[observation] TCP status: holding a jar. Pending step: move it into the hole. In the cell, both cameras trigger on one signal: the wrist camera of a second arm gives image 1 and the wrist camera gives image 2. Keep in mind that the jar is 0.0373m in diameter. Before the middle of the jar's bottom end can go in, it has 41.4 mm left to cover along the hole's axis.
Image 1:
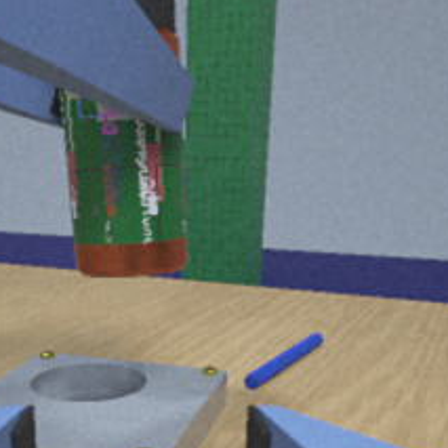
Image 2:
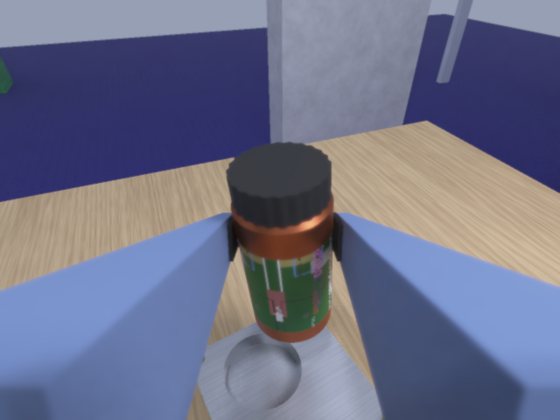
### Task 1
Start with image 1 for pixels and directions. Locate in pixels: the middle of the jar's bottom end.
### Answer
x=132, y=270
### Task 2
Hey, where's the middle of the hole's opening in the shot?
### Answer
x=88, y=381
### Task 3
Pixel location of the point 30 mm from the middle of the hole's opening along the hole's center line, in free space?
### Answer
x=85, y=300
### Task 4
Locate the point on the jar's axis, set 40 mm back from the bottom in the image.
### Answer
x=124, y=141
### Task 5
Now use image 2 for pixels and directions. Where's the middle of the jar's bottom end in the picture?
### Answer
x=292, y=309
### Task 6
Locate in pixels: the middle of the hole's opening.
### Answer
x=262, y=368
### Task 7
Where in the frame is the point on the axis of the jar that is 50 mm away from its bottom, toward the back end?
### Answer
x=285, y=234
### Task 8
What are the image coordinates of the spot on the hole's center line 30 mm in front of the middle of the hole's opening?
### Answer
x=260, y=338
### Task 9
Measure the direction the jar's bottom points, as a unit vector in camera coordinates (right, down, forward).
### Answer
[0.07, 0.77, 0.64]
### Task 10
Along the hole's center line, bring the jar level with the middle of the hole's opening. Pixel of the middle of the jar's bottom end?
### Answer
x=291, y=354
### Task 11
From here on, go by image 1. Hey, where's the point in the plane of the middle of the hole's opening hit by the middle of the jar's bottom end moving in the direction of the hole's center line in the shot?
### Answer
x=133, y=387
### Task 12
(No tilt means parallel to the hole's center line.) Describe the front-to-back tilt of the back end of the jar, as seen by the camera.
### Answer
Leaning away from the camera
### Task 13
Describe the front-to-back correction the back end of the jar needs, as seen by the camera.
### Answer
Leaning toward the camera
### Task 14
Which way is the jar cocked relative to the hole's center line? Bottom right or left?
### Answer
right
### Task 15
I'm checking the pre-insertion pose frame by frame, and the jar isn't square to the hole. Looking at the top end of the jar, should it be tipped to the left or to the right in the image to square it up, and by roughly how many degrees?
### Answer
To the right, about 3°
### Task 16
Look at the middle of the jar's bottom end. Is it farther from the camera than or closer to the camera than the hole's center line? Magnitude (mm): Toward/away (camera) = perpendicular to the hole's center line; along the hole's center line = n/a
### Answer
closer, 7.7 mm
